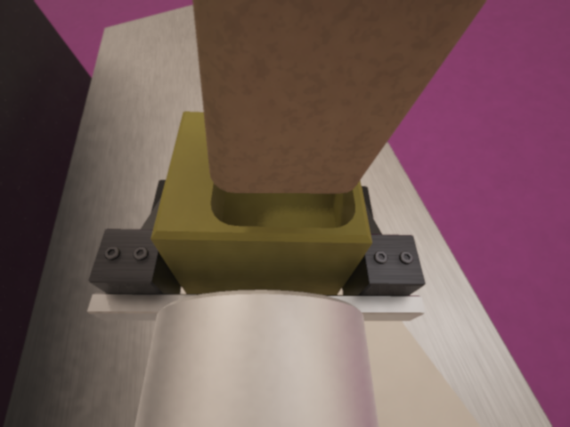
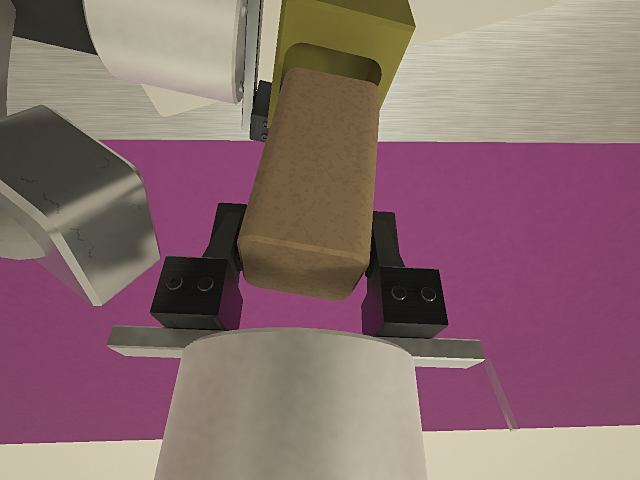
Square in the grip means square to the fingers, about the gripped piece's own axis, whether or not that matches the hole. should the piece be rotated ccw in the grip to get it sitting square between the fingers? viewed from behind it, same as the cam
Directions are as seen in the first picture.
yes

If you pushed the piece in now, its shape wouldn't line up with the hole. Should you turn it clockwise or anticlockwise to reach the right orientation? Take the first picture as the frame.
Turn it clockwise.

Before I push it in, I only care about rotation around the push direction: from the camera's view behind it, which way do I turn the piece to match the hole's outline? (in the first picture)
Clockwise

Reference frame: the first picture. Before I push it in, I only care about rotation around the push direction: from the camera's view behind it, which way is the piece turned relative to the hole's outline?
Counterclockwise

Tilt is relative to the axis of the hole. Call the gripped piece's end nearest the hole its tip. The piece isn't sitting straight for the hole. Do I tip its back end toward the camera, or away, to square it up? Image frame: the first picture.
Away

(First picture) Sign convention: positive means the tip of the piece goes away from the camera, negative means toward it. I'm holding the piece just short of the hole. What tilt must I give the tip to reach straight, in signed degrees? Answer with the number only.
-5

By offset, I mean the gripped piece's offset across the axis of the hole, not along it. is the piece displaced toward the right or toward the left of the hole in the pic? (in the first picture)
toward the left

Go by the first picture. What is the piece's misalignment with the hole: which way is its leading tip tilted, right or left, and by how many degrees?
Left, 6 degrees

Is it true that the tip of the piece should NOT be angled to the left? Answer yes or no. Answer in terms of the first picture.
yes

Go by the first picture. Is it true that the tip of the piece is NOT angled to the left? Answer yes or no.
no
